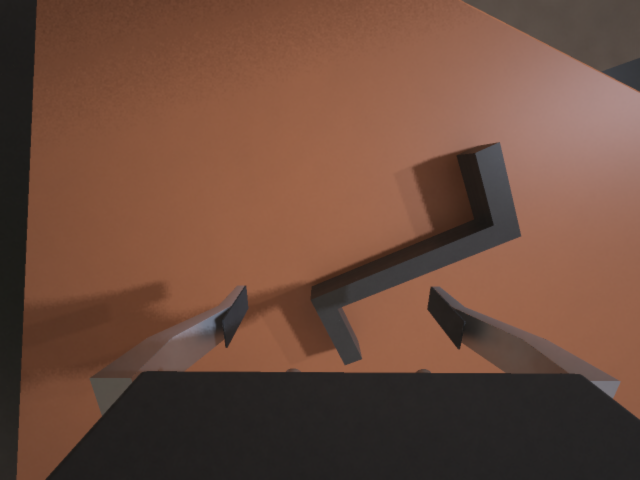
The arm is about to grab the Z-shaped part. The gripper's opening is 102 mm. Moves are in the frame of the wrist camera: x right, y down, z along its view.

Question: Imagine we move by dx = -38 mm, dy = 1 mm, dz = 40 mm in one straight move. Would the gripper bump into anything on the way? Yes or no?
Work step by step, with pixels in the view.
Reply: Path of the gripper's tip: [338, 297] to [281, 285]
Height above the table: 52 mm to 14 mm
After 47 mm, a finger hits the Z-shaped part at [362, 278].
Answer: Yes

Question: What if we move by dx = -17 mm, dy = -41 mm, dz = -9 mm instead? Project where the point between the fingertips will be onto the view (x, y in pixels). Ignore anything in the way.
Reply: [307, 224]

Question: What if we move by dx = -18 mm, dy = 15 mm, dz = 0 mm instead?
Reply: [306, 323]

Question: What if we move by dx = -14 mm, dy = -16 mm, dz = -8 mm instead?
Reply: [312, 270]
